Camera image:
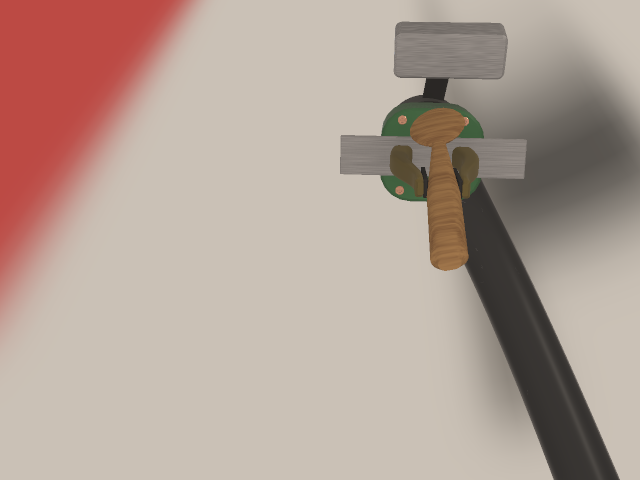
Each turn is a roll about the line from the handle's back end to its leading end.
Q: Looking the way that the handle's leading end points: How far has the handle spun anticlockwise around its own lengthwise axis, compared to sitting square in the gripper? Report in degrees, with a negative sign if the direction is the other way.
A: -14

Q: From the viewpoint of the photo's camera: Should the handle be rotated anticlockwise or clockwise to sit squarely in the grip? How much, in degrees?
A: Clockwise, 14 degrees

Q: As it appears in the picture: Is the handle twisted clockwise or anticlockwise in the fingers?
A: Anticlockwise
